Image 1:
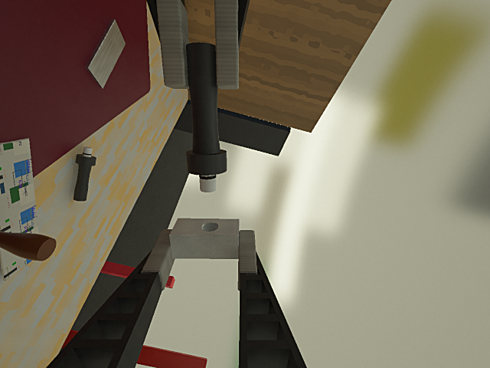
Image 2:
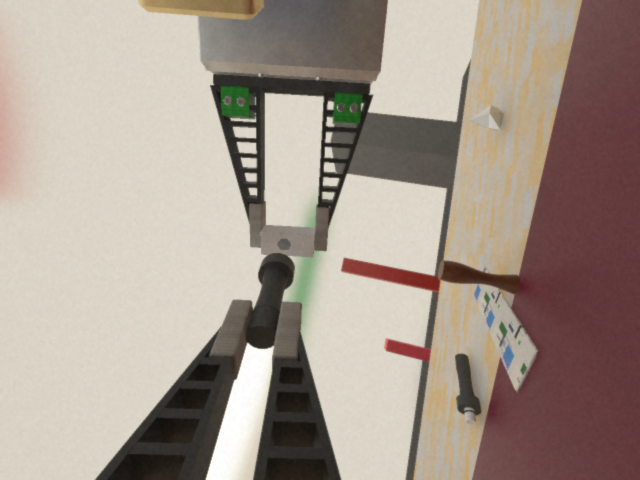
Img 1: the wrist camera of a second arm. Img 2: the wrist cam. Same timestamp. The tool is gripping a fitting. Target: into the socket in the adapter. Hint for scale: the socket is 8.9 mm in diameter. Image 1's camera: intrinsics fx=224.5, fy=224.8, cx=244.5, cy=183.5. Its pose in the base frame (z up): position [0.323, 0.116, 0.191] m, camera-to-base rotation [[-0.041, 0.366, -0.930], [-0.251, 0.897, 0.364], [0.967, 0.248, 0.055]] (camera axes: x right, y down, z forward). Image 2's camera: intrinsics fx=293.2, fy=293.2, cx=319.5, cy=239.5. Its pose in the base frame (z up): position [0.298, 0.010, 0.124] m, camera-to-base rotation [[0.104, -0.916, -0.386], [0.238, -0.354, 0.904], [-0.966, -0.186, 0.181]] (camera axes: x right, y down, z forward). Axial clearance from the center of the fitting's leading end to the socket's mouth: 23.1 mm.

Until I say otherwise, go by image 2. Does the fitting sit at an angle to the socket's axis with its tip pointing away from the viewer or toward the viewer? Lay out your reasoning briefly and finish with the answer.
If it were straight, the fitting would be seen about 26° from end-on
It's seen about 31° from end-on
Its rear end leans 31 - 26 = 5° away from the viewer, so its tip points toward the viewer
Answer: toward
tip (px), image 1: [208, 189]
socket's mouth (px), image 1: [210, 226]
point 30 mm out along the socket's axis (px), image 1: [207, 177]
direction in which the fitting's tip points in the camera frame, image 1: [-0.01, 0.95, 0.31]
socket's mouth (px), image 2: [284, 244]
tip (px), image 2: [280, 258]
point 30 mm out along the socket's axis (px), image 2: [278, 263]
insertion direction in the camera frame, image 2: [0.01, -0.36, 0.93]
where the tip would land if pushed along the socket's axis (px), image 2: [284, 244]
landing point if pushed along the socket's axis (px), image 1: [210, 226]
